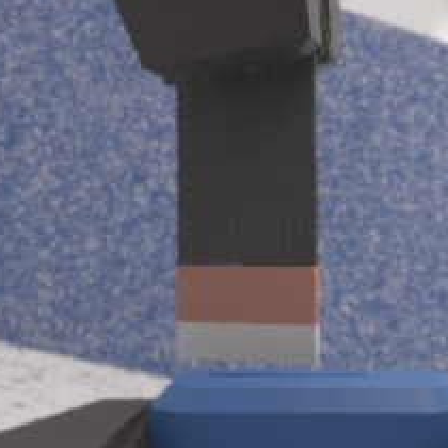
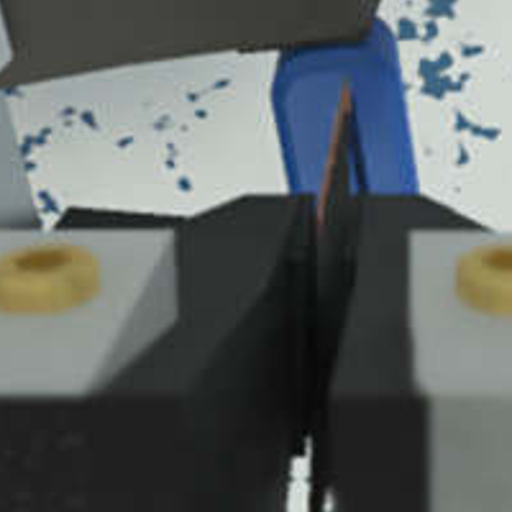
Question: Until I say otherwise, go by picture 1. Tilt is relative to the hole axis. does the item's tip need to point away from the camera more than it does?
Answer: yes
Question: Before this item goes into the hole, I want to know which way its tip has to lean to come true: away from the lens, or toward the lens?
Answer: Away from the lens
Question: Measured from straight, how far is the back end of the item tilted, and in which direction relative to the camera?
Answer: 2°, away from the camera
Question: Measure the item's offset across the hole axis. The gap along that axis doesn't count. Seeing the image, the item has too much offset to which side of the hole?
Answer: The left
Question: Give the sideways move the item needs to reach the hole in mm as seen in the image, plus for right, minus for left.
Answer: +4.3 mm
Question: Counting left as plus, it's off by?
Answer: 4.3 mm
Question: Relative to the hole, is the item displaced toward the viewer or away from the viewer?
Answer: Toward the viewer
